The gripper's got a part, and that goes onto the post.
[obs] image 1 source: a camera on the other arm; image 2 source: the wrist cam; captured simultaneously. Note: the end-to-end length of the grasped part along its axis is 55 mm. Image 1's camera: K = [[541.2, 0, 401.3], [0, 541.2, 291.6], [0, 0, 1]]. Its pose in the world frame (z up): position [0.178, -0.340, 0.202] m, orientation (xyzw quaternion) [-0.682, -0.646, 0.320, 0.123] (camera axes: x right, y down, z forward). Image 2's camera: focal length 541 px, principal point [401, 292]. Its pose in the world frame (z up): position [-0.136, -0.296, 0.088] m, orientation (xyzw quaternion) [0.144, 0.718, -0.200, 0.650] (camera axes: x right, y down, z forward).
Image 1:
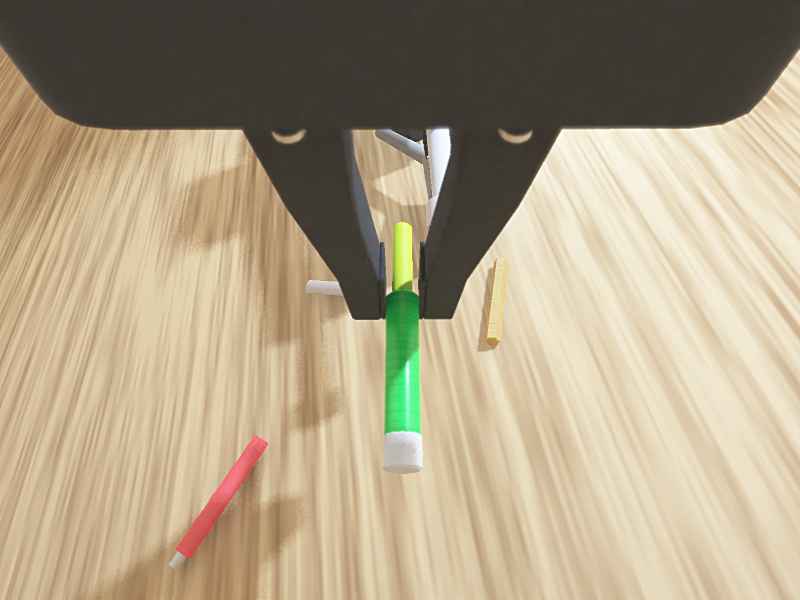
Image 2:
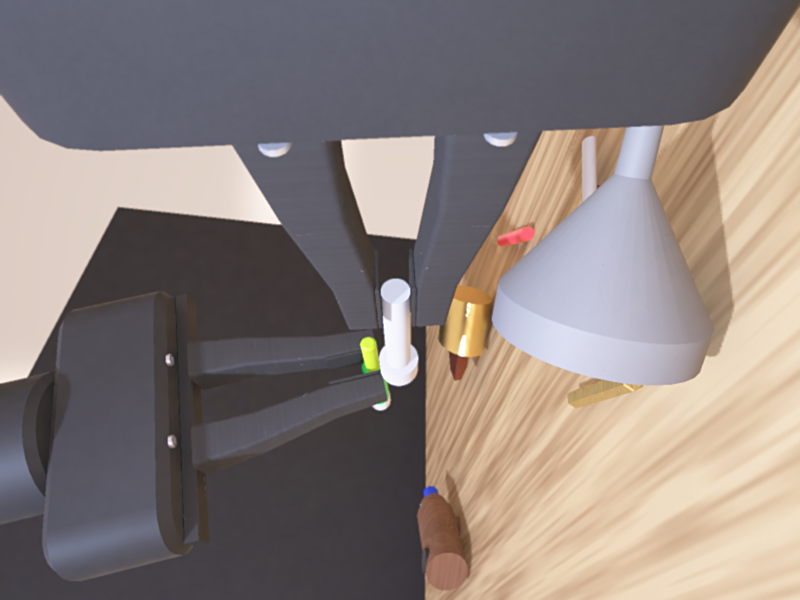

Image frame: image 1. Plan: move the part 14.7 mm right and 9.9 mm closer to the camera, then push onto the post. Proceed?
No. That move goes the wrong way. Swing the part's tail end 2 degrees right, pivoting on its leading end. Move the part 14.7 mm left and 9.9 mm closer to the camera. Then slide it straight on.

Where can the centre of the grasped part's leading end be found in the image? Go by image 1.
[447, 227]

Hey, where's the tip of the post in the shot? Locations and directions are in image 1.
[402, 226]

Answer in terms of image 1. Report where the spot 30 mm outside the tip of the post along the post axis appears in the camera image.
[402, 154]

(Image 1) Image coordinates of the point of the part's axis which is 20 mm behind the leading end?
[442, 182]

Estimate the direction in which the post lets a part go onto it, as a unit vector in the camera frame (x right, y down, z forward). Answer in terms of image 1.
[0.00, 0.88, -0.48]

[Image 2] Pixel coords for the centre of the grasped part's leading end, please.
[399, 368]

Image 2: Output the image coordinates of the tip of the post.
[368, 343]

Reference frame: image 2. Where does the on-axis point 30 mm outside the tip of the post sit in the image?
[360, 308]

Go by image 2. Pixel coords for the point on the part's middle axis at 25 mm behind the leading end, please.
[397, 338]

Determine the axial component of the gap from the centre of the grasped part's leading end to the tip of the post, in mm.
5.9

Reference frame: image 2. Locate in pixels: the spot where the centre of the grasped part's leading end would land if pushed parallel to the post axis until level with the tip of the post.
[399, 373]

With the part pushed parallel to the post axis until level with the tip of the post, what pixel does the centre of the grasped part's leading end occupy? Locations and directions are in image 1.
[448, 242]

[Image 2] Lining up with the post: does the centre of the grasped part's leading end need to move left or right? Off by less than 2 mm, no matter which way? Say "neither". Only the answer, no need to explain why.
left

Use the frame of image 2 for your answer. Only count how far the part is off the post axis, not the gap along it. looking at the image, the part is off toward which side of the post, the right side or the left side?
the right side

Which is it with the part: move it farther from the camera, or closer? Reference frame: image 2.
Move it farther from the camera, 14.6 mm.

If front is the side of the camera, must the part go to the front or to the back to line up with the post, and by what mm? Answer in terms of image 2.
To the back, 14.6 mm.
